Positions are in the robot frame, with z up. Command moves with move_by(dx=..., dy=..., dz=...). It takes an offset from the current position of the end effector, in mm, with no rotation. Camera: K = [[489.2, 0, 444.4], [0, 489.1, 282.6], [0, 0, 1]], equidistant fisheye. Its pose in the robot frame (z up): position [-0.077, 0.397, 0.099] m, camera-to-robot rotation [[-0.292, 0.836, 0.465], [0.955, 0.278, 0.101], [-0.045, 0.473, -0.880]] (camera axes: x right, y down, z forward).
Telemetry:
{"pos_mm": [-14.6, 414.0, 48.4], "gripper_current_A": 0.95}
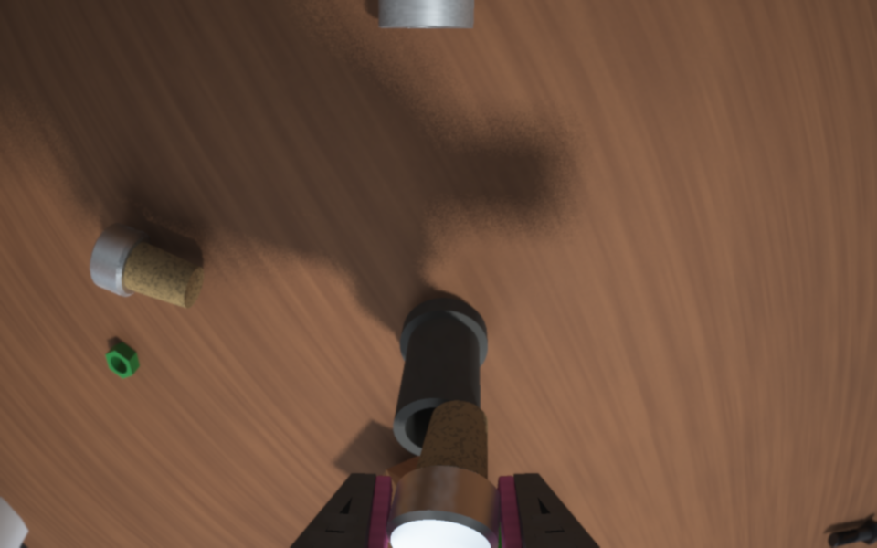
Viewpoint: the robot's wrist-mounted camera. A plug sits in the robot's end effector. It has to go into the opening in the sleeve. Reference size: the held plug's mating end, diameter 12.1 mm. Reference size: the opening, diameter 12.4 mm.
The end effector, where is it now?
[-14.6, 414.0, 48.4]
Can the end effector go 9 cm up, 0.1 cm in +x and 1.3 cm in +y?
move_by(dx=1.0, dy=13.0, dz=90.0)
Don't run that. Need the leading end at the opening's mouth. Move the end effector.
move_by(dx=4.4, dy=-3.2, dz=-0.6)
